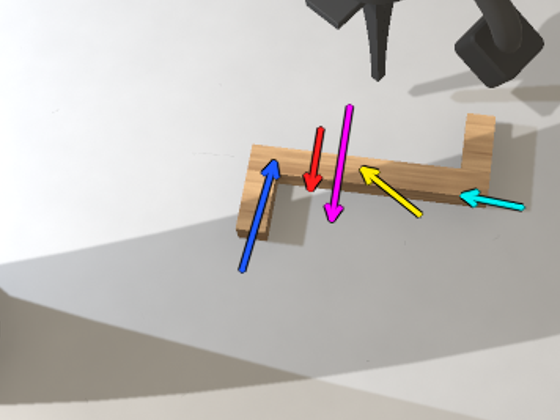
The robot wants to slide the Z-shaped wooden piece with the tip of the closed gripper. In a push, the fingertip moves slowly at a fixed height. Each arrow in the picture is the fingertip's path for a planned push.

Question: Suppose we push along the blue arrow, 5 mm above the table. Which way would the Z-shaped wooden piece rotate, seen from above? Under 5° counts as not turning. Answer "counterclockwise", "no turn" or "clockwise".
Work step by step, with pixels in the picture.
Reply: The push goes from [242, 270] to [274, 162].
In the picture, it goes mostly up.
The center of mass is at [368, 176].
The push's line passes left of the center of mass.
Pushing up, left of the center of mass, turns it clockwise.
Answer: clockwise
